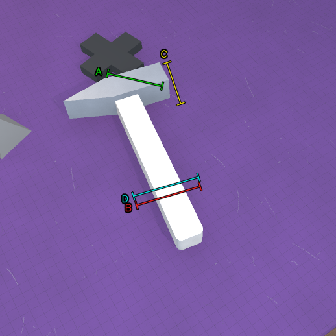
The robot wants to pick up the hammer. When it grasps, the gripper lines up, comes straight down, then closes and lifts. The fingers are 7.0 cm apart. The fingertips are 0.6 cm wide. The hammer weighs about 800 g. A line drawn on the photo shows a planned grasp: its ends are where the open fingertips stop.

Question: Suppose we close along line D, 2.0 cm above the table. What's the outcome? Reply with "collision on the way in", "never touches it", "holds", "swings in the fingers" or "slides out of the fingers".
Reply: swings in the fingers
